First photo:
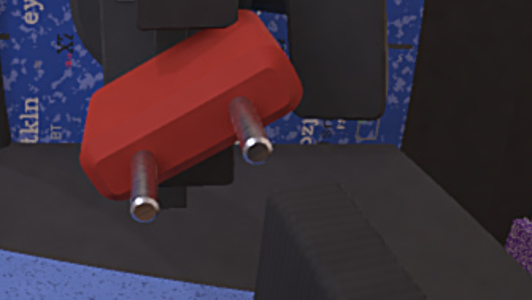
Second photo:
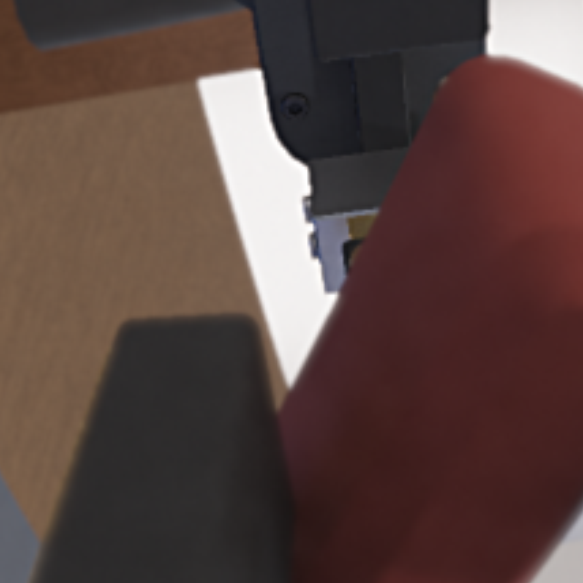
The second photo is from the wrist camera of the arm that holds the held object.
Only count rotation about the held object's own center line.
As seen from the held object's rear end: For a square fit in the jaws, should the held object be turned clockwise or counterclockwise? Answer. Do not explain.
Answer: Counterclockwise
